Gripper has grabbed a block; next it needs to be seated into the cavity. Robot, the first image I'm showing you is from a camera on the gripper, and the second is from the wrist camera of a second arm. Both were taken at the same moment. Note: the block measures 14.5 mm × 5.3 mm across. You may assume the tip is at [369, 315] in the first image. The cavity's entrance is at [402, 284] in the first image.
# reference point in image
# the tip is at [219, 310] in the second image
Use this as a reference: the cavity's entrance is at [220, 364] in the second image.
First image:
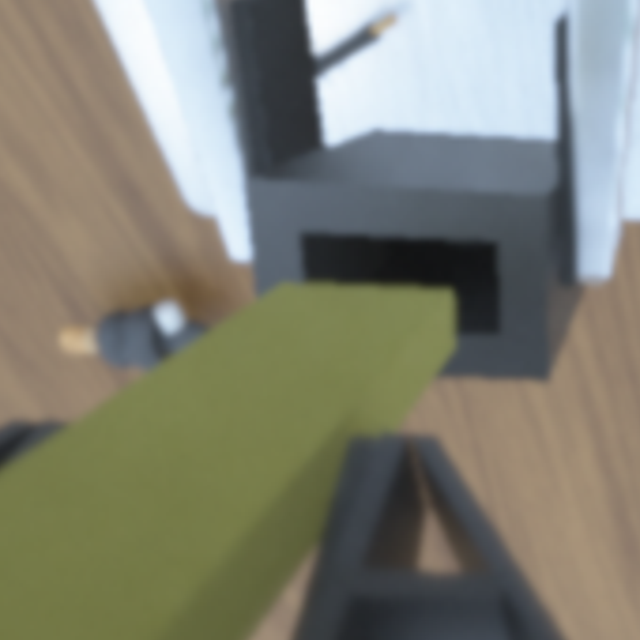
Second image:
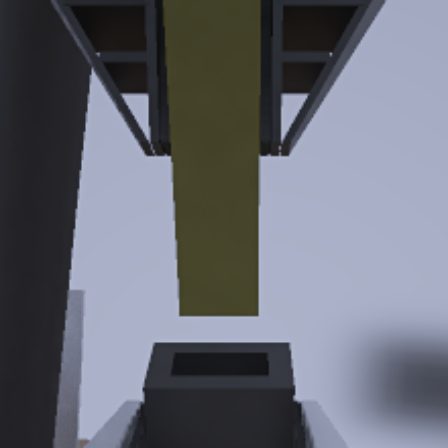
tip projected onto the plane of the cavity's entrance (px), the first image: [402, 284]
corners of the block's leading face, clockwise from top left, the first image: [281, 282], [452, 290], [455, 347], [287, 341]
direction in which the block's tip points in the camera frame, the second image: [0.00, 0.85, 0.52]
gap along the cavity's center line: 11 mm
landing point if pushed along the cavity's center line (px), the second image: [220, 364]
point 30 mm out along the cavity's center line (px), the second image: [217, 212]
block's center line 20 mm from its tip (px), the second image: [217, 204]
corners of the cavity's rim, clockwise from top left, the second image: [174, 353], [267, 353], [269, 375], [170, 375]

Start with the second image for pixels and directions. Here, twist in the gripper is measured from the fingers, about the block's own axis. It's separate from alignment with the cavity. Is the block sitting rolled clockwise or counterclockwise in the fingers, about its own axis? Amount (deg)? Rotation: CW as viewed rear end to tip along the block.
0 degrees

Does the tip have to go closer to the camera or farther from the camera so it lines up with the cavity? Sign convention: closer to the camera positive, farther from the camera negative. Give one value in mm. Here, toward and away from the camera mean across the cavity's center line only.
0
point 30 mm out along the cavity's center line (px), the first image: [298, 384]

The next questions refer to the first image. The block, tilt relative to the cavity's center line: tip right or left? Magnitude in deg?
0 degrees
